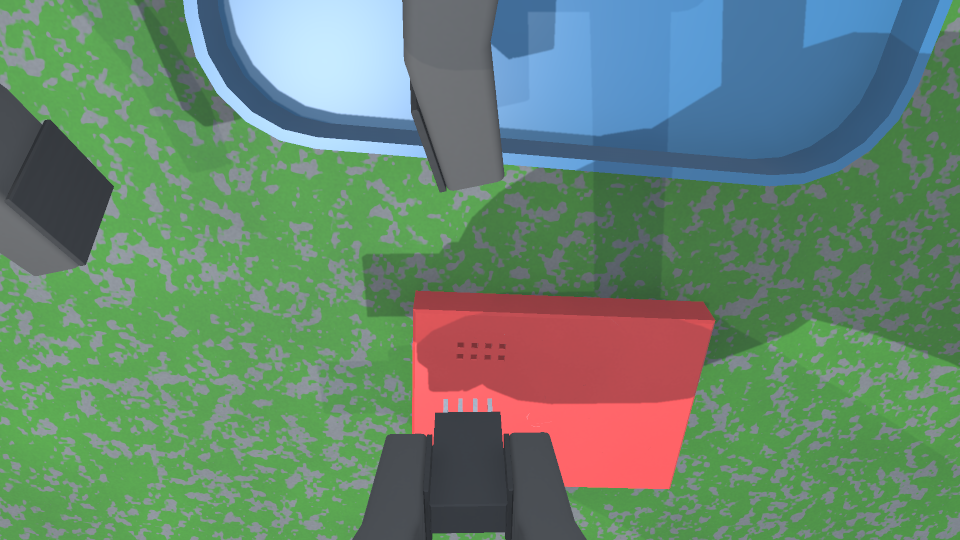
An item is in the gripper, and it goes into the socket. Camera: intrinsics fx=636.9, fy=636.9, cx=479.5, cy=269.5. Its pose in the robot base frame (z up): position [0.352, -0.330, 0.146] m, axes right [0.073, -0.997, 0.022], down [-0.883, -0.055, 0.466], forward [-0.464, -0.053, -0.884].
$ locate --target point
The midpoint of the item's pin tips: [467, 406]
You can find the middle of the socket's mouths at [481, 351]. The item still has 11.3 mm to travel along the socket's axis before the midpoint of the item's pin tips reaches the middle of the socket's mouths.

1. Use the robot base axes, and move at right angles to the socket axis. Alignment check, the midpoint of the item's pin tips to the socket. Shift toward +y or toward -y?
-y
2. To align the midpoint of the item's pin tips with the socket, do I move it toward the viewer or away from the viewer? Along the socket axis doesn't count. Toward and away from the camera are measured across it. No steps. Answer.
Toward
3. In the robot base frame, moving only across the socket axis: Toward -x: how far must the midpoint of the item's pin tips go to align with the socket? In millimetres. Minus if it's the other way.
-8.1
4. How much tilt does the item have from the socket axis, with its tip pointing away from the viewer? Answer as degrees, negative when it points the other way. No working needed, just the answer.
0
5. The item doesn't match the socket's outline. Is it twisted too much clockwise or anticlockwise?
anticlockwise
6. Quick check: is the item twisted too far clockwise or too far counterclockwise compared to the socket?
counterclockwise
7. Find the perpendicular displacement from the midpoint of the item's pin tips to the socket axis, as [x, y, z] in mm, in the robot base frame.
[8.1, -2.9, 0.0]
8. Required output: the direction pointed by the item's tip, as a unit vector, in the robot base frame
[0.00, 0.00, -1.00]
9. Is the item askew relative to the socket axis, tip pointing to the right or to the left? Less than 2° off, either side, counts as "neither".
neither
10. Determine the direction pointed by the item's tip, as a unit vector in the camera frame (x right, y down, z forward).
[-0.02, -0.47, 0.88]
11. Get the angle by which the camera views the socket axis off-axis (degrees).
35°
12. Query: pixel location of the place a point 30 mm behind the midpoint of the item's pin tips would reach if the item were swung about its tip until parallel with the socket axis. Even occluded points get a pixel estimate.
[468, 504]
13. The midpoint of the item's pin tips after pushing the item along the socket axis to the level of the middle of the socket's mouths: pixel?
[467, 377]
